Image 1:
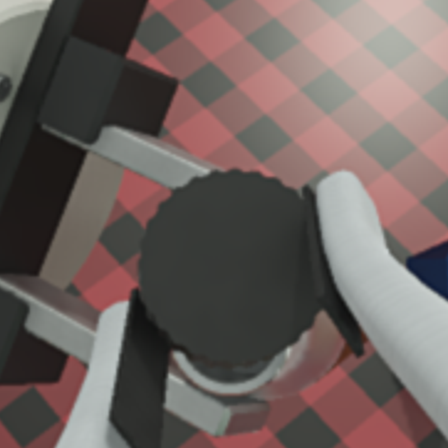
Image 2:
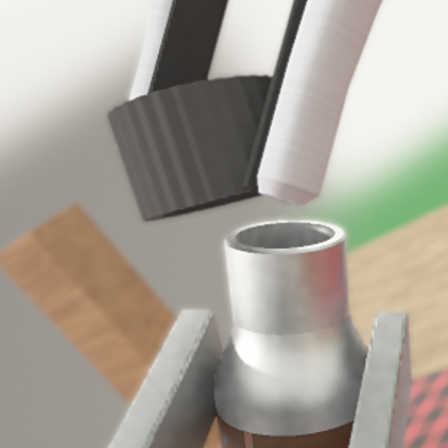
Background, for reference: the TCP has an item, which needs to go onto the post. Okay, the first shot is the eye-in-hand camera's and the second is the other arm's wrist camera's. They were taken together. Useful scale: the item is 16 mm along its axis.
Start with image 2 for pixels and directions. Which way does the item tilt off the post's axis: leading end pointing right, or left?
right
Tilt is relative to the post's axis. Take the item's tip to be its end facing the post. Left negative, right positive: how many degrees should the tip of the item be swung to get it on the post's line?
-12°
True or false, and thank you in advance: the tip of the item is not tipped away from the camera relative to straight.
True
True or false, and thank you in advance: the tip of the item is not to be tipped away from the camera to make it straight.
False
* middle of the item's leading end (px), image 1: x=228, y=279
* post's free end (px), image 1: x=228, y=331
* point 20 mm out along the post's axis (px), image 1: x=192, y=346
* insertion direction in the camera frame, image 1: [0.22, 0.00, 0.98]
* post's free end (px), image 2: x=285, y=234
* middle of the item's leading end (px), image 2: x=228, y=200
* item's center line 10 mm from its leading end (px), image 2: x=207, y=135
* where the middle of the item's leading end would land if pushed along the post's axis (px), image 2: x=232, y=237
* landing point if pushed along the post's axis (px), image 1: x=237, y=276
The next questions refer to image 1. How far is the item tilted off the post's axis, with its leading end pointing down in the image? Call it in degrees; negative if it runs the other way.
10
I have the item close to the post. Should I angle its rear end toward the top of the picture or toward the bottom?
Bottom
